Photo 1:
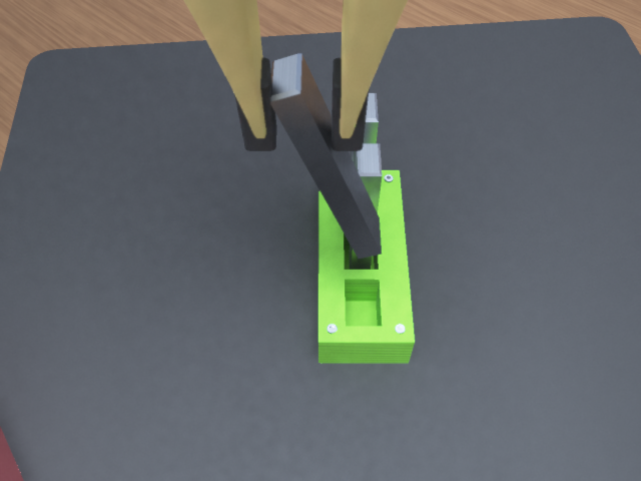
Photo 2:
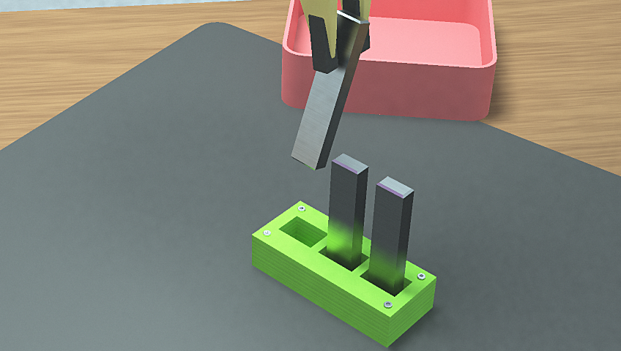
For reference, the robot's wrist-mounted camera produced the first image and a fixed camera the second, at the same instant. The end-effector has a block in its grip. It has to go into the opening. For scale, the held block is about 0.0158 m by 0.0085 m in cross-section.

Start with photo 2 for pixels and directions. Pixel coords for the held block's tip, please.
(307, 163)
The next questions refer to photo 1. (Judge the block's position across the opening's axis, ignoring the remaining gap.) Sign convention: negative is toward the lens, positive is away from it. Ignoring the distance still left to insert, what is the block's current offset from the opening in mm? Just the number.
0.8
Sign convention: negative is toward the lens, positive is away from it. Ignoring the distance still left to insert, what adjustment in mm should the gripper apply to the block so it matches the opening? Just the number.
-0.8
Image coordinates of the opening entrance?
(362, 302)
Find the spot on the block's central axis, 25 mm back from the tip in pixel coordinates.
(347, 197)
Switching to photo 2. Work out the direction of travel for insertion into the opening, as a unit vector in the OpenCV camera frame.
[-0.03, 0.80, 0.60]
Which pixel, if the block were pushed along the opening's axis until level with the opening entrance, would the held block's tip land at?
(304, 232)
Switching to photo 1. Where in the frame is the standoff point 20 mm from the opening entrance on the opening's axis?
(365, 277)
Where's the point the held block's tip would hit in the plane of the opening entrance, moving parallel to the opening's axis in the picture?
(362, 300)
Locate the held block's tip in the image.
(369, 239)
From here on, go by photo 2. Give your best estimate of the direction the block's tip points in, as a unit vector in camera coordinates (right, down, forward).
[-0.27, 0.89, 0.36]
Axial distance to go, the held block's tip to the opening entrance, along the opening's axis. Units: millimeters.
44.6 mm
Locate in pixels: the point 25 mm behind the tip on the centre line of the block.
(321, 117)
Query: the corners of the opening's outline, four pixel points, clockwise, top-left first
(278, 229), (296, 215), (329, 234), (310, 247)
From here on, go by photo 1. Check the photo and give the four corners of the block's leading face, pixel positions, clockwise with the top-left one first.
(360, 225), (377, 222), (379, 253), (361, 257)
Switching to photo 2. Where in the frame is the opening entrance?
(303, 231)
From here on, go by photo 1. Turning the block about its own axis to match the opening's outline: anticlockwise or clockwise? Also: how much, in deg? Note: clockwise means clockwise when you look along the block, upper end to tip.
0°
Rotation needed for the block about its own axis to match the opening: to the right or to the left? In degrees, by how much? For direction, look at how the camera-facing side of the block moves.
0°
